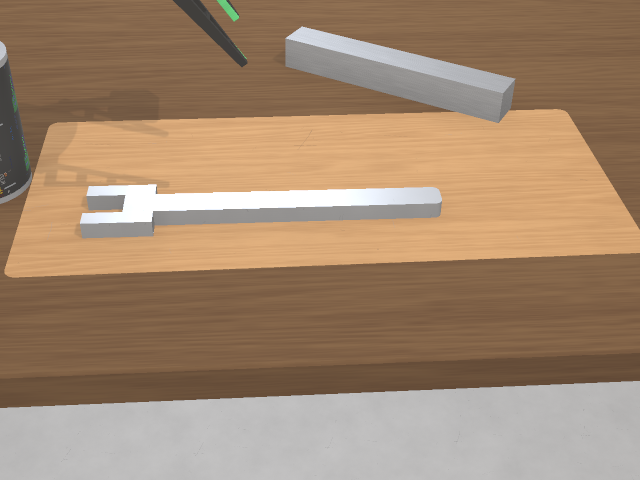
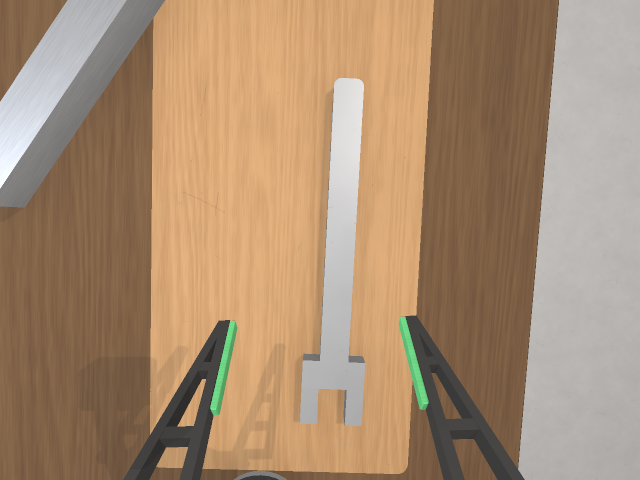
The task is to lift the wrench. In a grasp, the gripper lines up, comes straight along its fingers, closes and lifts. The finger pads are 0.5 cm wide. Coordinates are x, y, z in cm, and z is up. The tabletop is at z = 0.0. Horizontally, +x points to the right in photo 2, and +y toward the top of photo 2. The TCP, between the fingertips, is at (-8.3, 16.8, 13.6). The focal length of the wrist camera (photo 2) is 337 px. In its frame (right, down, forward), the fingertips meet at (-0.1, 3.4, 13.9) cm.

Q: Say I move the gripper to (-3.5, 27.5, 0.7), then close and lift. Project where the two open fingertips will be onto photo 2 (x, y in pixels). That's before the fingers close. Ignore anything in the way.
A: (335, 136) and (421, 135)

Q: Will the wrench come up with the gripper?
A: No.
